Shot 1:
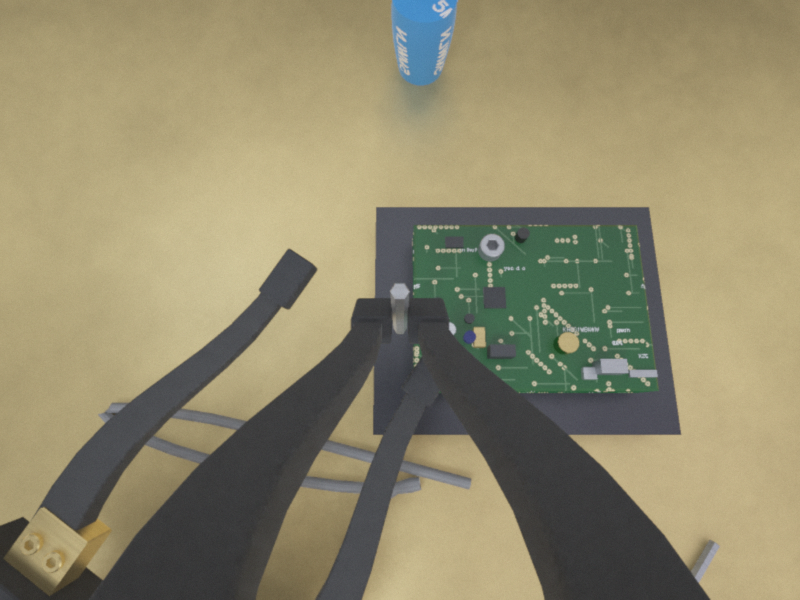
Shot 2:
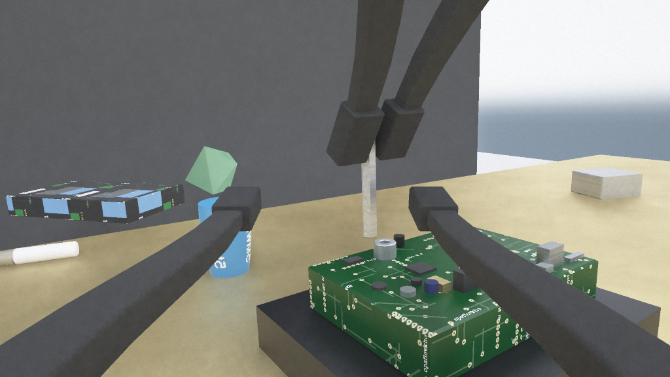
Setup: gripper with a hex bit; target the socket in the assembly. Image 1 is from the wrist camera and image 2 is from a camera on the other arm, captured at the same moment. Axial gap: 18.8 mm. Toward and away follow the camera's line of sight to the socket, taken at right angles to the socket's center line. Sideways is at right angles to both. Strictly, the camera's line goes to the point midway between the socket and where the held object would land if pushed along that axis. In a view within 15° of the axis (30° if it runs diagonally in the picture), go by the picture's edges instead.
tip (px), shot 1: (400, 328)
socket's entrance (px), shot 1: (492, 244)
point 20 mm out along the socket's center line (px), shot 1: (504, 224)
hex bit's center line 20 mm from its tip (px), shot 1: (400, 315)
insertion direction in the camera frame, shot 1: [0.00, 0.24, 0.97]
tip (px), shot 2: (369, 236)
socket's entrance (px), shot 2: (384, 241)
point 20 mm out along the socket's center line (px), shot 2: (384, 194)
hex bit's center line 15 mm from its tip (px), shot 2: (368, 186)
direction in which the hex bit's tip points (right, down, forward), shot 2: [0.04, 0.98, 0.21]
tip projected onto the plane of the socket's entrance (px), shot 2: (371, 295)
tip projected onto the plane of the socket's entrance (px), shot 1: (400, 337)
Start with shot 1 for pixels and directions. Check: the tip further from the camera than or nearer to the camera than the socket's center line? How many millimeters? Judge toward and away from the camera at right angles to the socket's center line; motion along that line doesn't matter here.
46.9 mm nearer
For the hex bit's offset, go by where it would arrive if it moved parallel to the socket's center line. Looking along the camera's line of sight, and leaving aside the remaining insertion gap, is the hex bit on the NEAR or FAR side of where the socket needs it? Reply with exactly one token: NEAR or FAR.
NEAR
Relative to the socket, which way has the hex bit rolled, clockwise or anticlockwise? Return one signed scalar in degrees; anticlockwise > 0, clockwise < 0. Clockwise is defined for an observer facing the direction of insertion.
0
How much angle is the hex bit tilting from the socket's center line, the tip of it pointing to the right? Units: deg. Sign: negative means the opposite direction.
0
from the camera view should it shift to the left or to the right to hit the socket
to the right
